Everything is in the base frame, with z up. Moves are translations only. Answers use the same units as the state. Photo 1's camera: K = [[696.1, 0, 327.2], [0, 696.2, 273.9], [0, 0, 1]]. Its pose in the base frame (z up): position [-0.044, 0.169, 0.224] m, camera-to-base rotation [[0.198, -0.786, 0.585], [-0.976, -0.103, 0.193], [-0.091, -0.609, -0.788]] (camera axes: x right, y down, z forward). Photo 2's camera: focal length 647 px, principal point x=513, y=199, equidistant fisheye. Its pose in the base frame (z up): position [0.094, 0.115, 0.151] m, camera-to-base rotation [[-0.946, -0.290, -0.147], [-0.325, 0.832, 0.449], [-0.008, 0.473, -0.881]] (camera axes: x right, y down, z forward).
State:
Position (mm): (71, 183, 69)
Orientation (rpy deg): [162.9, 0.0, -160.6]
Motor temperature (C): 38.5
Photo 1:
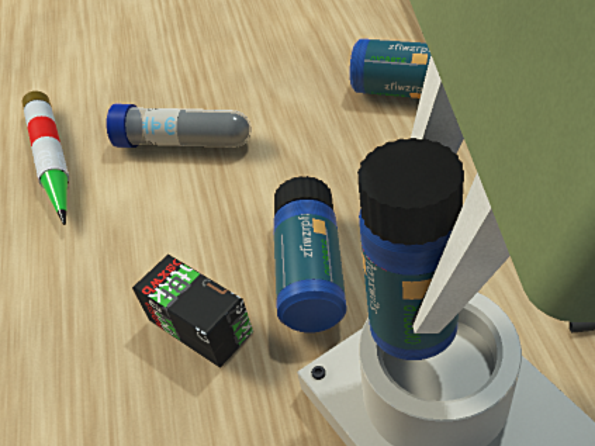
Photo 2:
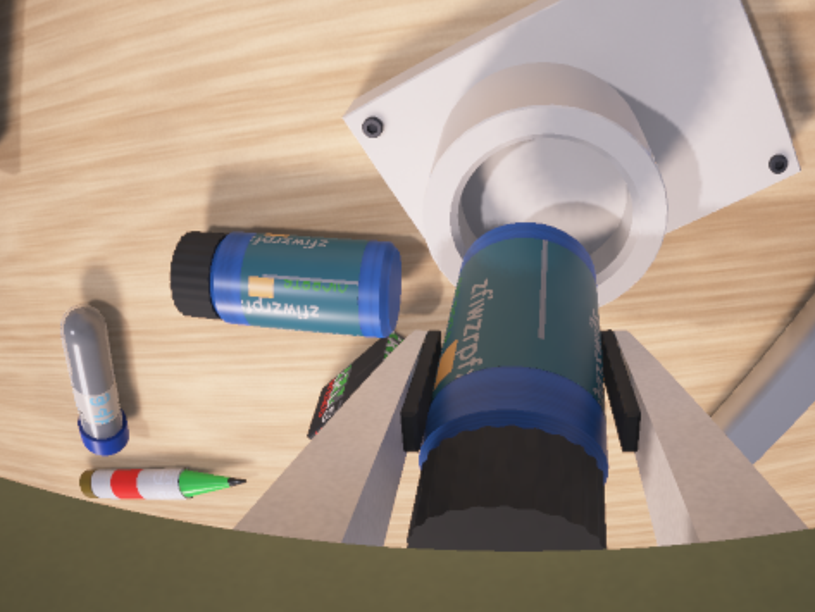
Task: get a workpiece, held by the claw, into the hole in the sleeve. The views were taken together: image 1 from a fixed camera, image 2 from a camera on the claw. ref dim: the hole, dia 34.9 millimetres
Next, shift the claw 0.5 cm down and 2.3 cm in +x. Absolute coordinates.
(94, 183, 64)
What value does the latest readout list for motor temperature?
38.5 C
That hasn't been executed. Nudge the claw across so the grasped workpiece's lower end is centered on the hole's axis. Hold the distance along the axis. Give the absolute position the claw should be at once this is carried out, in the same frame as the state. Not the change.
(70, 175, 69)
